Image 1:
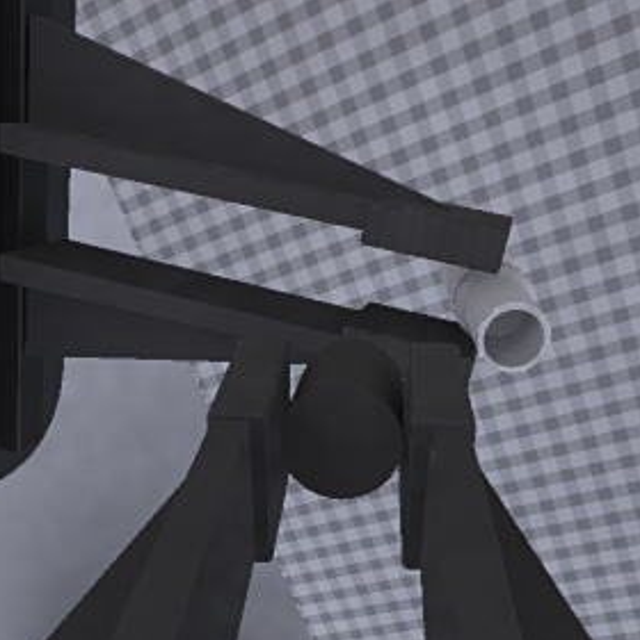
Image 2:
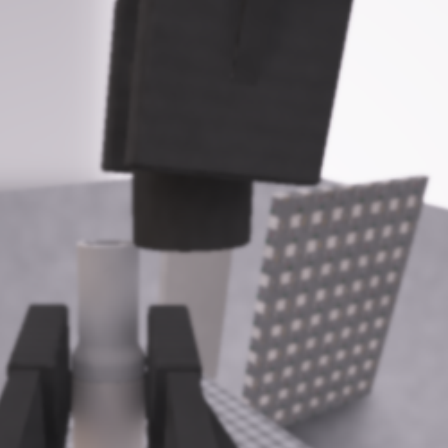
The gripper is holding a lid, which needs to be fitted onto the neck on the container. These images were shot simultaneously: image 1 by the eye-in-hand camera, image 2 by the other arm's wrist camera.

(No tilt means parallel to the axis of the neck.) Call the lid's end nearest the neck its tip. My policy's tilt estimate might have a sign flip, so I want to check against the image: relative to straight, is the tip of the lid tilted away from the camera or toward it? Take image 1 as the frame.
The tip is tilted away from the camera.
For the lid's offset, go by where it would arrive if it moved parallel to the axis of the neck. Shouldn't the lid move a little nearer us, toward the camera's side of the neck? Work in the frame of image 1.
Yes
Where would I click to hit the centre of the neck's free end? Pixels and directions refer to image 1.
[513, 339]
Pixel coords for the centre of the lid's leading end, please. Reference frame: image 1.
[351, 389]
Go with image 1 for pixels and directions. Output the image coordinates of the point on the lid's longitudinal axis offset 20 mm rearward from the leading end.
[342, 431]
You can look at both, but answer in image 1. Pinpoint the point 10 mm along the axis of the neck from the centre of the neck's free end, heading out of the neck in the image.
[524, 357]
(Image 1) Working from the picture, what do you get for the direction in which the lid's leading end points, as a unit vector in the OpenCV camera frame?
[0.11, -0.36, 0.92]
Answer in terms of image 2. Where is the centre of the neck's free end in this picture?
[108, 242]
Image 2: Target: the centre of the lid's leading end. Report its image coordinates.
[191, 243]
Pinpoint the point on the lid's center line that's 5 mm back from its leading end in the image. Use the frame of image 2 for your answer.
[191, 209]
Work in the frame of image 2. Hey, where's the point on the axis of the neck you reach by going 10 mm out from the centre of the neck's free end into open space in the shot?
[108, 188]
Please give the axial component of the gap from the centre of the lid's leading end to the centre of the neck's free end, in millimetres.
2.3 mm
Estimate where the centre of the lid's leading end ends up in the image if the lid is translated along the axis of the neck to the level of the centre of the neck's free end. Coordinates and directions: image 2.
[190, 258]
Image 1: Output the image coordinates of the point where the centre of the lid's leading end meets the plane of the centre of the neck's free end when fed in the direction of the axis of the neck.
[352, 384]
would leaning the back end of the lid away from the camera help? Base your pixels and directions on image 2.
yes
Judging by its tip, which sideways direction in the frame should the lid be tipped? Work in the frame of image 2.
Left
